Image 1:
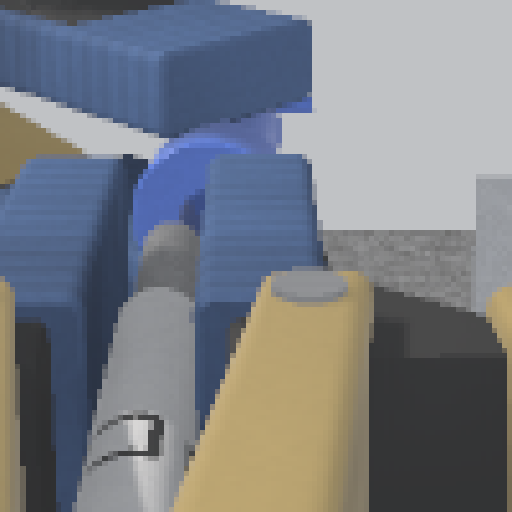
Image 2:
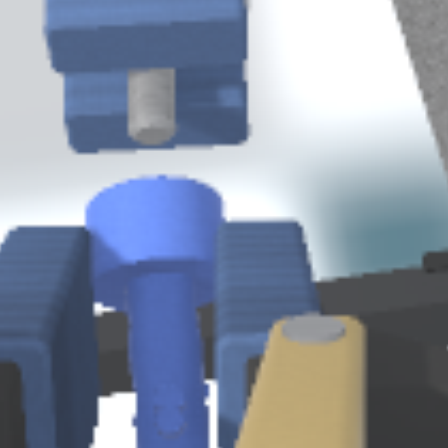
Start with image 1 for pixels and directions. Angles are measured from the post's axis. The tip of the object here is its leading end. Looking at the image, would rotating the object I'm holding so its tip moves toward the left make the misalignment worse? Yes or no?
Yes
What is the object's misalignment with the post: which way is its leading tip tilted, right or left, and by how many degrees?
Left, 5 degrees
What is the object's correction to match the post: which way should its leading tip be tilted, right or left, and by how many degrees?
Right, 5 degrees
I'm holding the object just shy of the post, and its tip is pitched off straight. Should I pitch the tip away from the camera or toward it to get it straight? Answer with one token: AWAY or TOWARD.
AWAY
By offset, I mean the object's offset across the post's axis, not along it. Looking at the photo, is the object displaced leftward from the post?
No
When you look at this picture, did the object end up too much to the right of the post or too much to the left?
right
